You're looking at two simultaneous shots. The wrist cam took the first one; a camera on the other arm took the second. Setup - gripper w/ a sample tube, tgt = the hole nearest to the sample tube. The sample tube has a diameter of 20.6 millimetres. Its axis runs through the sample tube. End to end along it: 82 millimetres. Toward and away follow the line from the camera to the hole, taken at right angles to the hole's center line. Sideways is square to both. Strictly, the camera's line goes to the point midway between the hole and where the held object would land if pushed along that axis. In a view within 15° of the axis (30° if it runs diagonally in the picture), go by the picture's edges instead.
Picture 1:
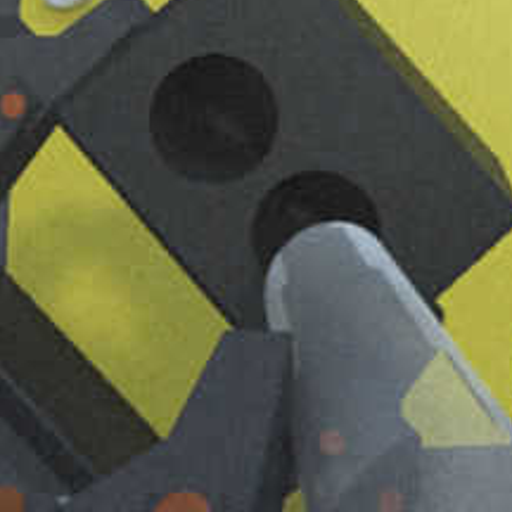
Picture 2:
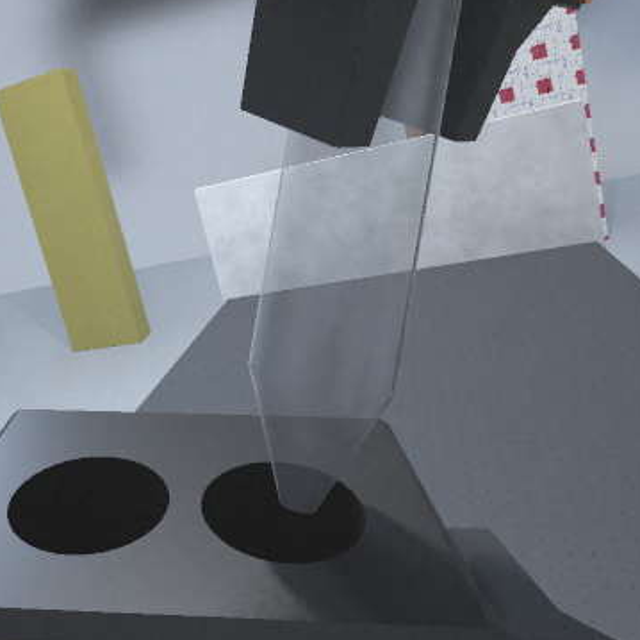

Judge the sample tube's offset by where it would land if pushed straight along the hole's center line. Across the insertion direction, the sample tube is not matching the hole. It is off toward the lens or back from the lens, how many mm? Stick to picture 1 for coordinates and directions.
Back from the lens, 2.5 mm.

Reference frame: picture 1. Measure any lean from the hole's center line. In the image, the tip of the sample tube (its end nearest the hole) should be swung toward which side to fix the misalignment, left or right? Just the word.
right

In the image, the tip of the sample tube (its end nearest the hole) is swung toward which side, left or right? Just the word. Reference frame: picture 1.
left

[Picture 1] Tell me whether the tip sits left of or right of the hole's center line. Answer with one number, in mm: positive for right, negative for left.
+1.1

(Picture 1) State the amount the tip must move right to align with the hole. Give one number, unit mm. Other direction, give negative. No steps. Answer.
-1.1

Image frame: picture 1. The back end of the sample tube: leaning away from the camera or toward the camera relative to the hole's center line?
toward

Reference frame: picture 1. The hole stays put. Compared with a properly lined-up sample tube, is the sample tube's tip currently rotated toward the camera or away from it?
The tip is rotated 6.8° away from the camera.
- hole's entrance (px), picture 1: (316, 235)
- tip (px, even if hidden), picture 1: (315, 253)
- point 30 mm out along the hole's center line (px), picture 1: (289, 300)
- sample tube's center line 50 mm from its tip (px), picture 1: (370, 379)
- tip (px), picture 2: (297, 505)
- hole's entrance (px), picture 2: (281, 506)
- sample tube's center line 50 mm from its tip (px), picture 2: (356, 158)
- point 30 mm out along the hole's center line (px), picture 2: (288, 308)
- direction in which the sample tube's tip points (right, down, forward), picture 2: [-0.17, 0.99, 0.00]
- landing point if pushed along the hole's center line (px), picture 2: (297, 514)
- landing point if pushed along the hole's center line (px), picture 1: (316, 251)

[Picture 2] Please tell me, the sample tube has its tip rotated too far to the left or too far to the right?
Too far to the left.
